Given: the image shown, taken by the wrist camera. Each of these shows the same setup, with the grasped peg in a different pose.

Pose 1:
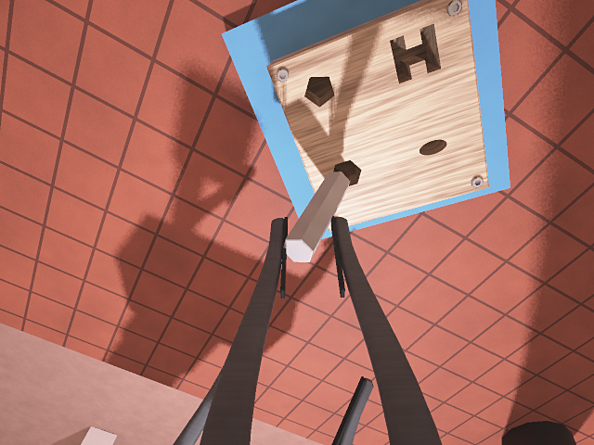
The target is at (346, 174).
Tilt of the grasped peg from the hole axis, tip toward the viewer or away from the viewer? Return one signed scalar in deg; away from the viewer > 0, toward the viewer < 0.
-4
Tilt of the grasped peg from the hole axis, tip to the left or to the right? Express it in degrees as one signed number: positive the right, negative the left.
19
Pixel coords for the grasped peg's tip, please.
(337, 182)

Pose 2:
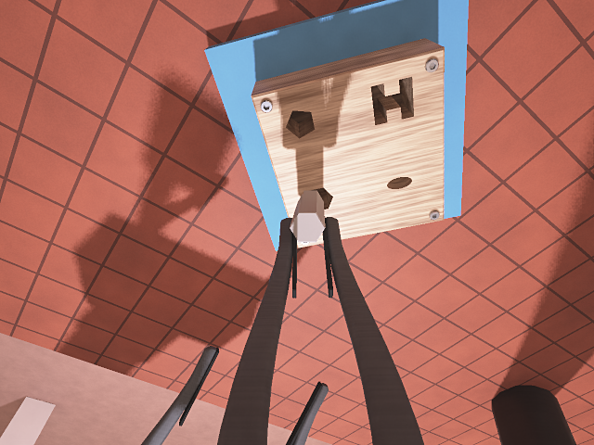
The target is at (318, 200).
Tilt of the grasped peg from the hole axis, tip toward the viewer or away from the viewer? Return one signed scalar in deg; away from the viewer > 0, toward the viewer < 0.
22
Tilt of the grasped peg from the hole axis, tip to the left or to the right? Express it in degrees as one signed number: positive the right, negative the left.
2
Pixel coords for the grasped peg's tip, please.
(310, 201)

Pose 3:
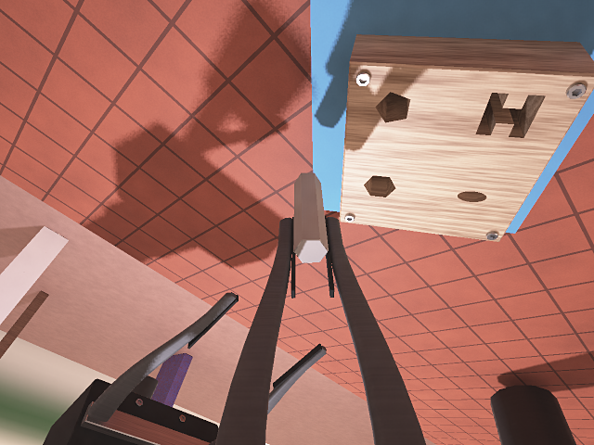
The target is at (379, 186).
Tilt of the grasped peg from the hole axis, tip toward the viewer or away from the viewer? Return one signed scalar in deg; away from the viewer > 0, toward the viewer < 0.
15
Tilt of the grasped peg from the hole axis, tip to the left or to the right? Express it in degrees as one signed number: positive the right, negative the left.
-11
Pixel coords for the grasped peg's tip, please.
(307, 182)
